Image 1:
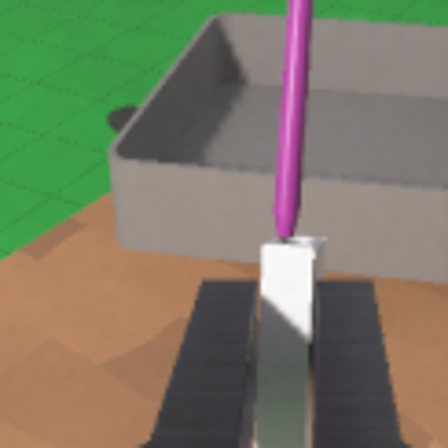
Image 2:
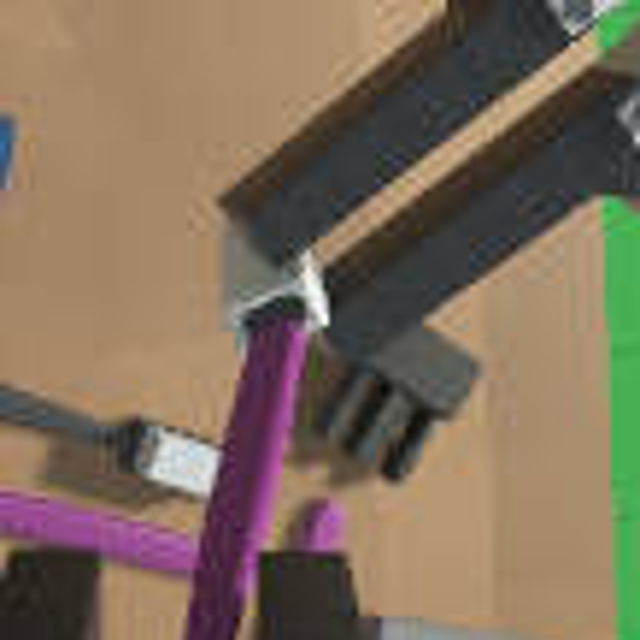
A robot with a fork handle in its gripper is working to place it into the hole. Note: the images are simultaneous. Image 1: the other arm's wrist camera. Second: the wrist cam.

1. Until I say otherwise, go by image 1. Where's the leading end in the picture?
[285, 236]
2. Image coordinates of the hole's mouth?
[295, 240]
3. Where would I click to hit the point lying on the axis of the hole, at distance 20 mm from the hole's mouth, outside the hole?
[301, 116]
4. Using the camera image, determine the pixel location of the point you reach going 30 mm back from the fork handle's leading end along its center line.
[297, 52]
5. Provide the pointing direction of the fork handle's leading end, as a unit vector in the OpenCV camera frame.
[-0.06, 0.99, -0.13]
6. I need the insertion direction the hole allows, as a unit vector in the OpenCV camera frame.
[-0.04, 1.00, -0.01]
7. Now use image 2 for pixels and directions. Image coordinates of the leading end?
[279, 330]
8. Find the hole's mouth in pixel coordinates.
[274, 318]
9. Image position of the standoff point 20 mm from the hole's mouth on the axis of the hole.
[277, 374]
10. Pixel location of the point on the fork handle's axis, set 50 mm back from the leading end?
[238, 512]
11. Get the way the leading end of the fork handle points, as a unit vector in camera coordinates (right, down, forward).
[0.11, -0.32, 0.94]
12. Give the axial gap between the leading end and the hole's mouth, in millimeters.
0.5 mm
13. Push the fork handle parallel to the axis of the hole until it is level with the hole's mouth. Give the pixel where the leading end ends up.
[279, 329]
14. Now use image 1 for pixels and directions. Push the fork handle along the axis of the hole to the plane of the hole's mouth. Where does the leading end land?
[285, 239]
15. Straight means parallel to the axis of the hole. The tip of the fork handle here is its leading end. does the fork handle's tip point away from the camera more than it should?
no
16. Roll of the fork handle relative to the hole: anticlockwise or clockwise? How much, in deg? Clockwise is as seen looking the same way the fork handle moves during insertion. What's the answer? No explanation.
anticlockwise, 5 deg
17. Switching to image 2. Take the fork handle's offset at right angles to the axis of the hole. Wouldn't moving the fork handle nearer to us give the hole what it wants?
Yes
